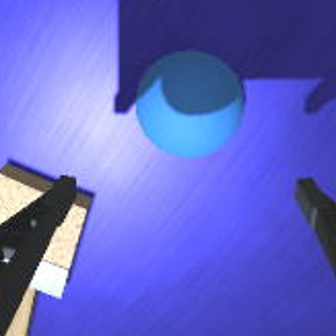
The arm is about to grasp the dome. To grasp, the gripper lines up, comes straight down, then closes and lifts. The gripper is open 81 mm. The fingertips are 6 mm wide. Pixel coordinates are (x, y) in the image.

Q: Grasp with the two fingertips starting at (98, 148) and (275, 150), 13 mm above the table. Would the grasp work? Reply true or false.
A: false
